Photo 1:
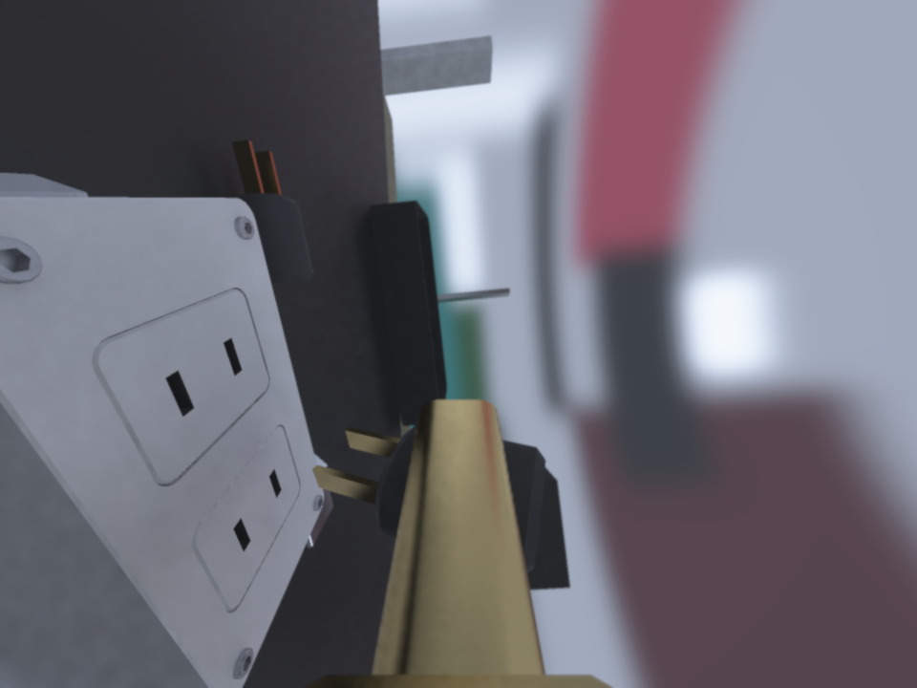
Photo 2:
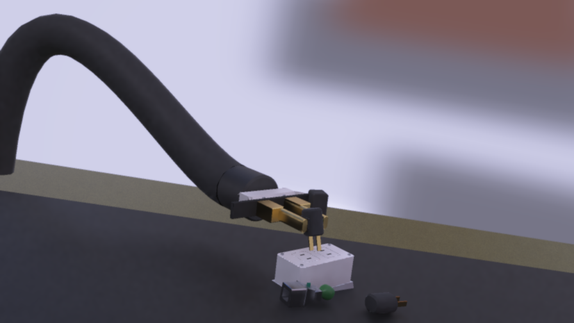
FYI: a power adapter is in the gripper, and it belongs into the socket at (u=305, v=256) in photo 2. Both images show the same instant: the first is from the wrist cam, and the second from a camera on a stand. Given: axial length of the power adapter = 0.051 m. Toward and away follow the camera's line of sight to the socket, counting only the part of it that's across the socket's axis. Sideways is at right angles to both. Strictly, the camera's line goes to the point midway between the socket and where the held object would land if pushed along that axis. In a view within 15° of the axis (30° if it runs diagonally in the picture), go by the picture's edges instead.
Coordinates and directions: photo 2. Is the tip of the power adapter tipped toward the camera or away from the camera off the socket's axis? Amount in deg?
12 deg toward

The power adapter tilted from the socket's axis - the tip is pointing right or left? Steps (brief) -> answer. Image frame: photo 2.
Tip at (315, 250)
50 mm back along its center line: (311, 209)
If it were straight, that would be at (320, 211)
The difference has a component of 8.8 px left
At about 0.84 px/mm, that's 8.8 / 0.84 = 10.5 mm
Its back end leans asin(10.5 / 50) = 12° that way, so its tip points right
=> Right

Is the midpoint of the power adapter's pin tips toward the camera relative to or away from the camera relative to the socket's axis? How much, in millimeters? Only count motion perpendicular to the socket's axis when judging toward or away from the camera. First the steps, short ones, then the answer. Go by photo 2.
Photo 2: tip at (315, 250), socket at (305, 256)
Photo 1: tip at (333, 455), socket at (260, 507)
Let g be the gap along the axis, d the offset away from photo 2's camera, and s the offset to the right in photo 2
s ≈ 10.8 mm
In photo 2 it looks 8.6 mm out along the axis: 0.93 g + 0.37 d = 8.6
In photo 1 it looks 13.2 mm out along the axis: 0.87 g - 0.48 d - 0.07 s = 13.2
Solving: g = 12.1 mm, d = -7.2 mm
=> 7.2 mm toward

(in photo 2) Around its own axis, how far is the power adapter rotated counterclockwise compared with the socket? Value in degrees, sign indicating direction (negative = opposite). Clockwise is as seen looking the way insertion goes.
5

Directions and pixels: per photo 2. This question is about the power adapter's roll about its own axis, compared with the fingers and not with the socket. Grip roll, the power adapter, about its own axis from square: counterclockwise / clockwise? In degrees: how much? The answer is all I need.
5 deg counterclockwise

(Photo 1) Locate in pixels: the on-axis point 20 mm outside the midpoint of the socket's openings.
(351, 507)

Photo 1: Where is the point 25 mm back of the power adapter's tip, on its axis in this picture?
(424, 479)

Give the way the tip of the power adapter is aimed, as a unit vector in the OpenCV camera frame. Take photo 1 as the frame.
[-0.95, -0.13, 0.27]

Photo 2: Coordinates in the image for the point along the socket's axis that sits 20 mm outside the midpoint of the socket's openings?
(307, 241)

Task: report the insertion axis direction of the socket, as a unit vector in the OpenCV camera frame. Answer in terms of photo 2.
[-0.11, 0.97, 0.20]

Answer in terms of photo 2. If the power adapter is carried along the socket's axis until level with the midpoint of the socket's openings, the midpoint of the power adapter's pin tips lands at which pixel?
(314, 259)

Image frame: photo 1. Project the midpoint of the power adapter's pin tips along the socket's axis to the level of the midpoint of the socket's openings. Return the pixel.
(285, 455)

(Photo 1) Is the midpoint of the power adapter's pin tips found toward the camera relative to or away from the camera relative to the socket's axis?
Away

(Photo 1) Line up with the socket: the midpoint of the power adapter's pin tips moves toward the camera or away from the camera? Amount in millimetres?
6.3 mm toward
